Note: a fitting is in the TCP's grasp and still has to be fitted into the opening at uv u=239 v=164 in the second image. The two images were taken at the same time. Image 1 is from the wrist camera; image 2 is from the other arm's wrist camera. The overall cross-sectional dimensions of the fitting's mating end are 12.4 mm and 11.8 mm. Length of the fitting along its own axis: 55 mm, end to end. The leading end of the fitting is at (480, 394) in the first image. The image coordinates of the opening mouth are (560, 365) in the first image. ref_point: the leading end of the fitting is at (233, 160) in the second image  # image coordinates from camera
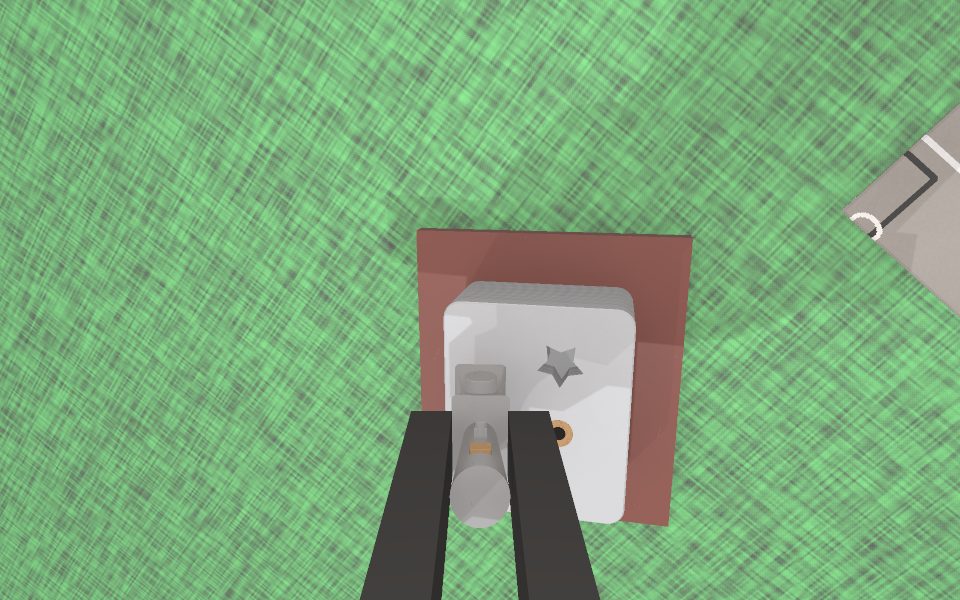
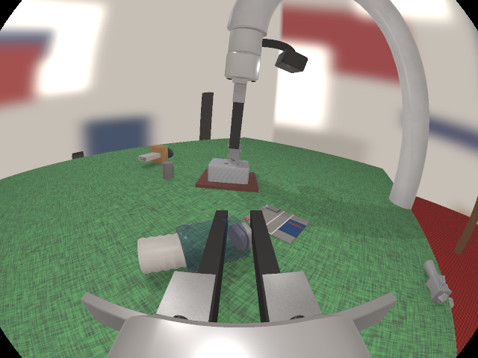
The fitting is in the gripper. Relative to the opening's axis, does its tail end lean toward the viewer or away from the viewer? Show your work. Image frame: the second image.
If it were straight, the fitting would be seen about 77° from end-on
It's seen about 64° from end-on
Its tail end leans 77 - 64 = 13° toward the viewer, so its leading end points away from the viewer
Answer: Toward
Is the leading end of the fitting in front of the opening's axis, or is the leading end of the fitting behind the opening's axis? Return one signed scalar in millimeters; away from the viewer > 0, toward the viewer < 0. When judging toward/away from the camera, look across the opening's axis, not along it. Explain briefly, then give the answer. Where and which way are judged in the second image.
The second image: leading end at (233, 160), opening at (239, 164)
The first image: leading end at (480, 394), opening at (560, 365)
Let g be the gap along the axis, d the offset away from the second image's camera, and s the offset to the right in the second image
s ≈ -10.2 mm
In the second image it looks 6.4 mm out along the axis: 0.97 g + 0.25 d = 6.4
In the first image it looks -20.4 mm across the axis (right is positive): -0.98 d - 0.2 s = -20.4
Solving: g = 0.7 mm, d = 22.9 mm
Answer: 22.9
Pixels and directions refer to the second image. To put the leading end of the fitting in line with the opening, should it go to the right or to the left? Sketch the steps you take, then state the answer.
Leading end at (233, 160), opening at (239, 164)
Gap along the axis ≈ 0.7 mm
Pushed straight in, it lands at (233, 160)
Its miss has a component of 6.0 px to the left
Scale that way ≈ 0.58 px/mm
Offset = 6.0 / 0.58 = 10.3 mm
Answer: Right
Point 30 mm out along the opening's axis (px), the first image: (549, 410)
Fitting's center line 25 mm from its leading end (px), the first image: (480, 432)
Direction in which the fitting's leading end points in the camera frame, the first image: [0.00, -0.23, 0.97]
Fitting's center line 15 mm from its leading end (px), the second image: (234, 152)
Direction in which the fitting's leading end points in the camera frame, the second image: [-0.10, 0.85, 0.52]
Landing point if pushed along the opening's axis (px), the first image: (480, 393)
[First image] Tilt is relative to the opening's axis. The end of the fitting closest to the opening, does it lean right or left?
It leans left.
